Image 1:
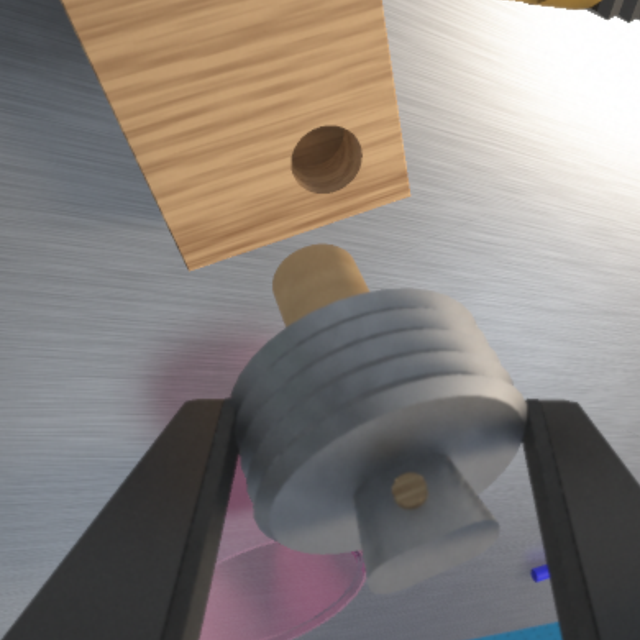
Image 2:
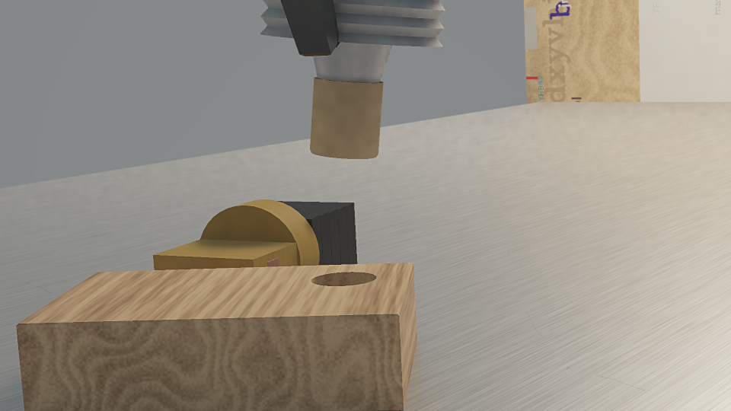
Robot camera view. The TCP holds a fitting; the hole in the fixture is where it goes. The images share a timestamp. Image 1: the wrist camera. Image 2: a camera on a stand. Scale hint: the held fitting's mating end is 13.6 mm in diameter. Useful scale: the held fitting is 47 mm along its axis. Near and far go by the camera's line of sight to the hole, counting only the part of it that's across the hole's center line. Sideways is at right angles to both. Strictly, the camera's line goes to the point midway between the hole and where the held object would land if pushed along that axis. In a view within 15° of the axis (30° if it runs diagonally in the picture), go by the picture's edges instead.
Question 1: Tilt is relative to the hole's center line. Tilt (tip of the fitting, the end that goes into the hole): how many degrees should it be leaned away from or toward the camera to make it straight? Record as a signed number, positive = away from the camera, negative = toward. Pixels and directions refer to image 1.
7°
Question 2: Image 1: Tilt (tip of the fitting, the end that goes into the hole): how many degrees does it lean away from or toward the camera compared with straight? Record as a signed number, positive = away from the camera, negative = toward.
-7°
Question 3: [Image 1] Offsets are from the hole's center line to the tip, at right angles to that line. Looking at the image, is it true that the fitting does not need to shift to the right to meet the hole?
No
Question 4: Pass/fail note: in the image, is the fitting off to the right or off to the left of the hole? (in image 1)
Off to the left
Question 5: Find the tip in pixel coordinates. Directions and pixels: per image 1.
(313, 276)
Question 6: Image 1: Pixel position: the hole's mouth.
(327, 160)
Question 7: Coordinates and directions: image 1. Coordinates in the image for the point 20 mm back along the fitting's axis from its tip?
(355, 372)
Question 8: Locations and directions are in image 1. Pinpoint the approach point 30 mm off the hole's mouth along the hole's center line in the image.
(382, 248)
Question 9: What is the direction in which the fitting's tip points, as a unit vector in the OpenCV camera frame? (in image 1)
[-0.36, -0.69, 0.62]
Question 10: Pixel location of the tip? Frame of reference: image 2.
(343, 154)
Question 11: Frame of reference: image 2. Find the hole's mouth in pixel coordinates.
(343, 278)
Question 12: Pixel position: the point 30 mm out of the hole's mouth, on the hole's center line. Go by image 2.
(336, 136)
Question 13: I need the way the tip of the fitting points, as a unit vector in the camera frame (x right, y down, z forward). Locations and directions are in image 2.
[-0.07, 0.98, 0.17]
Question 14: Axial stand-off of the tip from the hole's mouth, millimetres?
27.4 mm
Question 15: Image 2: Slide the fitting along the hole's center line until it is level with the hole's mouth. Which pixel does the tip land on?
(351, 290)
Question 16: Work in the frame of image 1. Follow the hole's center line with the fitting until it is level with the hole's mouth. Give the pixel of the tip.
(274, 191)
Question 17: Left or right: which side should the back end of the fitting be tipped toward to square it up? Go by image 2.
Left
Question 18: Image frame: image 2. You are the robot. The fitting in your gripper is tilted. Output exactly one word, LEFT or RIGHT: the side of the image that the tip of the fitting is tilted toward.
LEFT
